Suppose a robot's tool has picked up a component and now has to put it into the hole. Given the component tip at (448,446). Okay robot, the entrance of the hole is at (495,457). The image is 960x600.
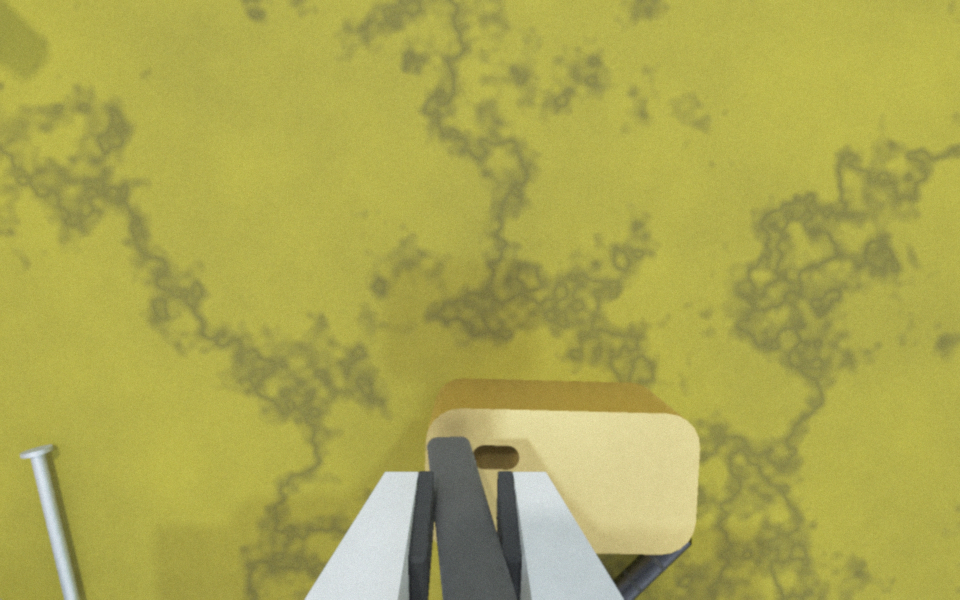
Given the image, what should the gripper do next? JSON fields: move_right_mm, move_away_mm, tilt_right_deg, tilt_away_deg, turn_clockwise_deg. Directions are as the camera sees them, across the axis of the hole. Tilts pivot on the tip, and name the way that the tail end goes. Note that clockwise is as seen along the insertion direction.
{"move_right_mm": 9.1, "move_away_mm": 3.8, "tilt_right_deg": -6, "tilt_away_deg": -2, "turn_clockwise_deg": 1}
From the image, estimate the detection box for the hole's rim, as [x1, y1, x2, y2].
[472, 445, 519, 469]
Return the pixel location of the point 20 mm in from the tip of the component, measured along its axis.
(457,489)
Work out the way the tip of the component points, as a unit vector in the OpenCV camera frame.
[-0.12, -0.11, 0.99]
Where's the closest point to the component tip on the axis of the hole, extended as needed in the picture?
(496,465)
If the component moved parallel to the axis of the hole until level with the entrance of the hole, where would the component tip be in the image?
(449,438)
